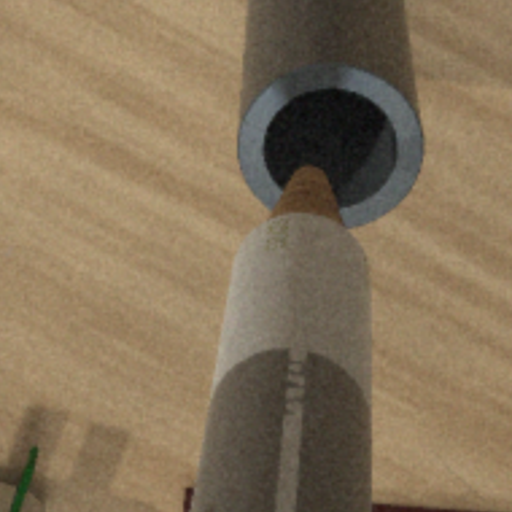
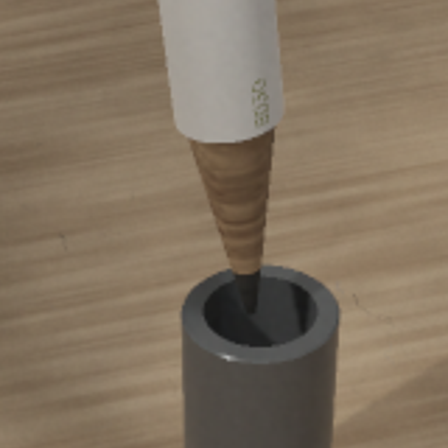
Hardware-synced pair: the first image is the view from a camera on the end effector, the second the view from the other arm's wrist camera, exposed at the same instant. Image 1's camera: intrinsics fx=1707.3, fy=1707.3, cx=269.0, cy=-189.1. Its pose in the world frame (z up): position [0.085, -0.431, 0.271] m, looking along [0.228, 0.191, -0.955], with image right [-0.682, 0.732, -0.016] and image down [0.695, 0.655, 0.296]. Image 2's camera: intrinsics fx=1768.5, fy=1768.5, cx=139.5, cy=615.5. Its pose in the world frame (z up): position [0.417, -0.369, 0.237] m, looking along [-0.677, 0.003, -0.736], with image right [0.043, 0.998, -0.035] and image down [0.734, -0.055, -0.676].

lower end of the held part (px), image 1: (311, 156)
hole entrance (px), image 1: (330, 149)
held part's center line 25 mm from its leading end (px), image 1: (305, 232)
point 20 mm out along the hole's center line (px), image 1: (333, 220)
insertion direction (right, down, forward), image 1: [0.02, -0.30, 0.95]
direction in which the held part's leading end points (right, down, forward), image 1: [0.06, -0.20, 0.98]
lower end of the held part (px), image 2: (251, 311)
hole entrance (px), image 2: (260, 310)
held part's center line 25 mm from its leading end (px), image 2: (237, 185)
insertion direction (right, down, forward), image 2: [0.04, 0.68, 0.74]
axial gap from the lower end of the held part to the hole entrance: 2 mm
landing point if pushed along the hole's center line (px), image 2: (251, 319)
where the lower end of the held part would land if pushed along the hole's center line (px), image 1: (311, 151)

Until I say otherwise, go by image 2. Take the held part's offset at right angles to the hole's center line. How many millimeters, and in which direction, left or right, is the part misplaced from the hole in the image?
2 mm, left

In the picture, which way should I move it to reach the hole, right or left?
right

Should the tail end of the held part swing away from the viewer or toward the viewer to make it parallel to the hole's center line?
toward

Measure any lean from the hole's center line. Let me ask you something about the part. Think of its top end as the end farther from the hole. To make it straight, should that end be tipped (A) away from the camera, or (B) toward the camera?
B

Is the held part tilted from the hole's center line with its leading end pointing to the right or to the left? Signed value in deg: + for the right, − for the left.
6

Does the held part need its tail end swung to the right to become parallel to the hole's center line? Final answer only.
yes

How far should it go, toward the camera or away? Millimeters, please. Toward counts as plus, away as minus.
-2 mm

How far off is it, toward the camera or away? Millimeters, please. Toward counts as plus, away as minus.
+2 mm

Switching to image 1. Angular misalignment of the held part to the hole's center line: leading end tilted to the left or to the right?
right

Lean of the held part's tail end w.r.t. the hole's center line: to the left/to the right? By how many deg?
2° left
